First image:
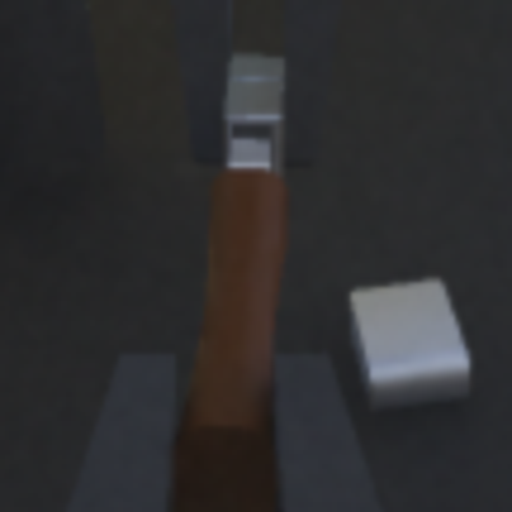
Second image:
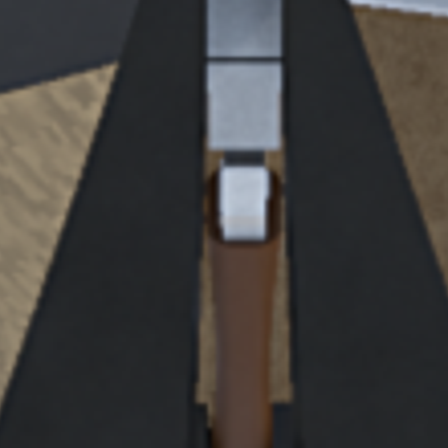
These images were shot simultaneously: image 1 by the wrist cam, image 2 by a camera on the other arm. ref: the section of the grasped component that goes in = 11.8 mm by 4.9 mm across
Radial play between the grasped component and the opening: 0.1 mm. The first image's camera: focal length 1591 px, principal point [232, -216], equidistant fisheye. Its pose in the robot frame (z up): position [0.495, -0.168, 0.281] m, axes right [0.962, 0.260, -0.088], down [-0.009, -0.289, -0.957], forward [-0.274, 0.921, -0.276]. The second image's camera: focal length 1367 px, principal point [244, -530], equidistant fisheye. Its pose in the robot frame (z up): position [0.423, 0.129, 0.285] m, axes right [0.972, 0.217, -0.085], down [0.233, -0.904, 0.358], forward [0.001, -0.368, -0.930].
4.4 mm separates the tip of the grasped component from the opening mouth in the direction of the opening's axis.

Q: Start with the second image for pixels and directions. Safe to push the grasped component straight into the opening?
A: Yes. It's lined up and straight, so push it straight in.
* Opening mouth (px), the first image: [252, 166]
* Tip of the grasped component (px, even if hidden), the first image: [251, 179]
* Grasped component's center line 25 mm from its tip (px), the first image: [244, 268]
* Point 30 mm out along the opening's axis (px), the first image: [244, 271]
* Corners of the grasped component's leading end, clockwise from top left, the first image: [234, 139], [270, 140], [269, 219], [233, 218]
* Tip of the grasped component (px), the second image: [244, 135]
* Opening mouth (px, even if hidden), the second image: [244, 108]
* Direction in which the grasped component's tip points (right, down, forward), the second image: [0.00, -0.97, -0.26]
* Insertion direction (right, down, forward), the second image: [0.00, -0.97, -0.26]
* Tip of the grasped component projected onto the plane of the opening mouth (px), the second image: [244, 108]
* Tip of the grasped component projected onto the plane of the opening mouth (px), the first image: [252, 166]
